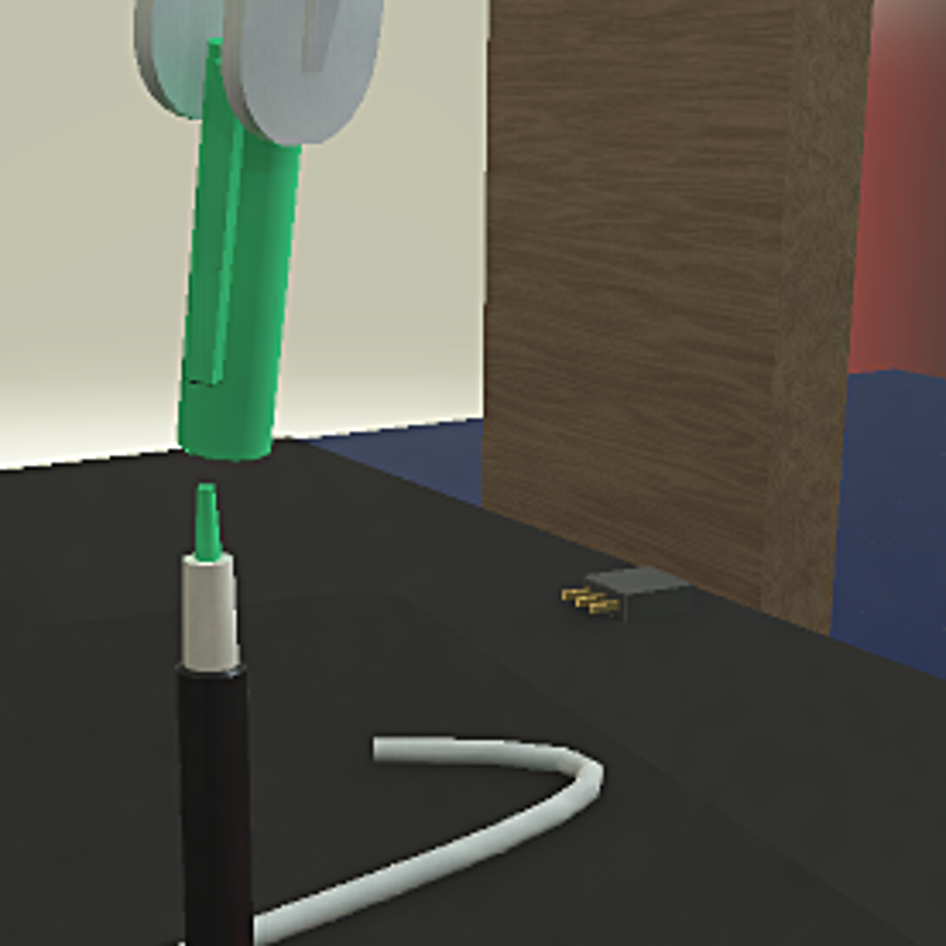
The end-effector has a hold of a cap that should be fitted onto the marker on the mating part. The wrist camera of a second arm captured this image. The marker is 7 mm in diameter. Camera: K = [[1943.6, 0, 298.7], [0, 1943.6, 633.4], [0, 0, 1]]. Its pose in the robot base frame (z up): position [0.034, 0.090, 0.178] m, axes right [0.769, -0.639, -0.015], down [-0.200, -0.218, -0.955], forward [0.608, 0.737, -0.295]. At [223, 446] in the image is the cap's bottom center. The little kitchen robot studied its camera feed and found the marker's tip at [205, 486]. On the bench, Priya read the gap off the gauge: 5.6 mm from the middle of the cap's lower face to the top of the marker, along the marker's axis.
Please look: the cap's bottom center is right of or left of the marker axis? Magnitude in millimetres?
right, 2.3 mm
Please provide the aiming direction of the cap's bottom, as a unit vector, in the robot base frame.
[-0.02, 0.16, -0.99]
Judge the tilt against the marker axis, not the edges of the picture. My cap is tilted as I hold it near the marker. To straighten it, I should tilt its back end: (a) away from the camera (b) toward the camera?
a
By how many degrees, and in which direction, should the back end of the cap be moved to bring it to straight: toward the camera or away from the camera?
6.8°, away from the camera
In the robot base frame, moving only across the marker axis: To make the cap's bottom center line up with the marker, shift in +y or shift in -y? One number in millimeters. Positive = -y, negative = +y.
-3.4
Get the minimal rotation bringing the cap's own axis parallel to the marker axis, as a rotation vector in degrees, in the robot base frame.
[-9, -1, 0]
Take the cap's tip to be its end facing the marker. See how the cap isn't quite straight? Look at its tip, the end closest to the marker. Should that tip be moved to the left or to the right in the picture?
Right
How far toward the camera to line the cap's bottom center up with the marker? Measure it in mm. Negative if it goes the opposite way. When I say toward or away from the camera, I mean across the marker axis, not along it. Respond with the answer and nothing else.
-2.5
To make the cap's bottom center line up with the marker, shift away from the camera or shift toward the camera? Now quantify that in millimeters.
away, 2.5 mm
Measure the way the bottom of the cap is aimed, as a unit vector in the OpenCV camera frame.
[-0.10, 0.91, 0.40]
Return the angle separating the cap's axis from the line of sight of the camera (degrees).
71.7°
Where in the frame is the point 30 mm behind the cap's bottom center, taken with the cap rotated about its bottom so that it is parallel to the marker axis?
[216, 199]
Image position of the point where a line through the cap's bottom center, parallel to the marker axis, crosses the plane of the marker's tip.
[224, 490]
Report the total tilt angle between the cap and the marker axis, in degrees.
9.3°
